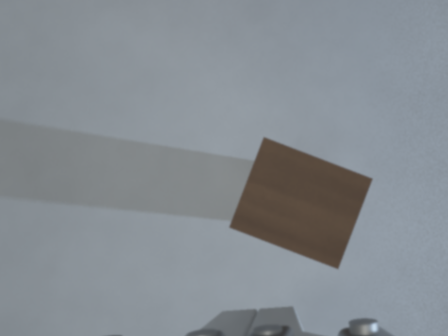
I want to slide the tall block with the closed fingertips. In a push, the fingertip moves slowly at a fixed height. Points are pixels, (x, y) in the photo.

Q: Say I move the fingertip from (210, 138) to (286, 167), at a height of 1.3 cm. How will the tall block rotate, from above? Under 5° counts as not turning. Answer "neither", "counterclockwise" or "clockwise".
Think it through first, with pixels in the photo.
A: In the photo, it goes mostly right.
The center of mass is at (298, 199).
The push's line passes above the center of mass.
Pushing right, above the center of mass, turns it clockwise.
Answer: clockwise
